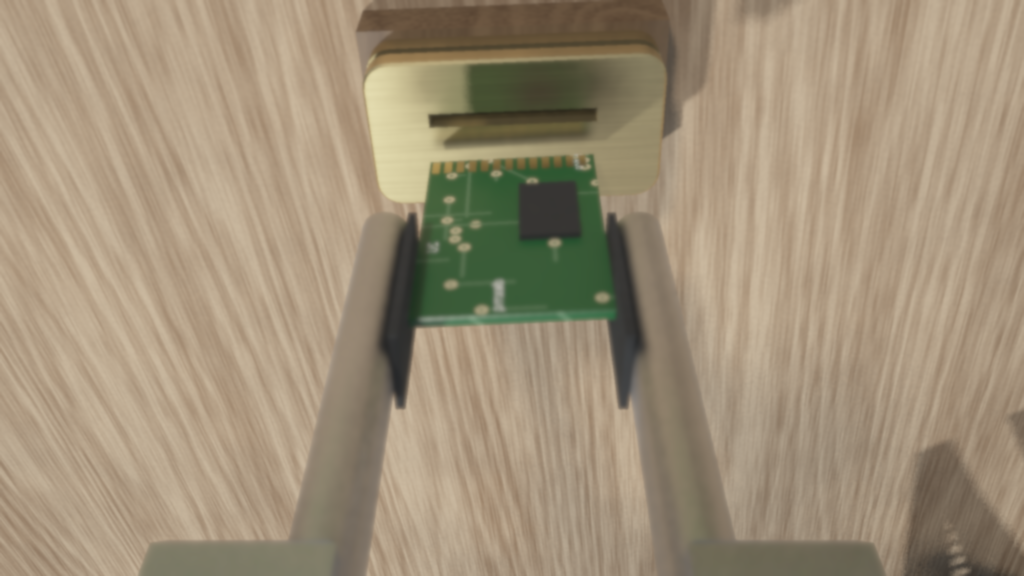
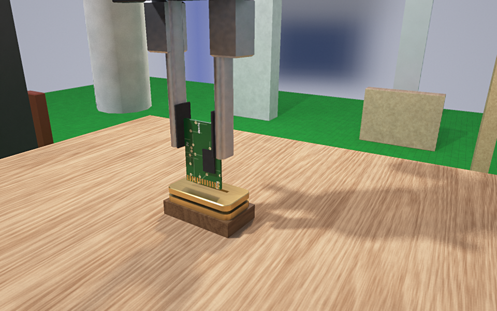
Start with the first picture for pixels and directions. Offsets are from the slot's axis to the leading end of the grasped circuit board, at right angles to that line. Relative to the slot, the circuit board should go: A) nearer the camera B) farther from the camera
A
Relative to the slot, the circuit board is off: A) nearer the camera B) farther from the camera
B
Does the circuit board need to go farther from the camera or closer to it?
Closer to the camera, by 6.1 mm.
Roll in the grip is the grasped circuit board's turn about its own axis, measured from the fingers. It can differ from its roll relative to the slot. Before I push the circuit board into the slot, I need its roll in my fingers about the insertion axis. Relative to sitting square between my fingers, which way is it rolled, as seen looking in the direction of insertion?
Counterclockwise
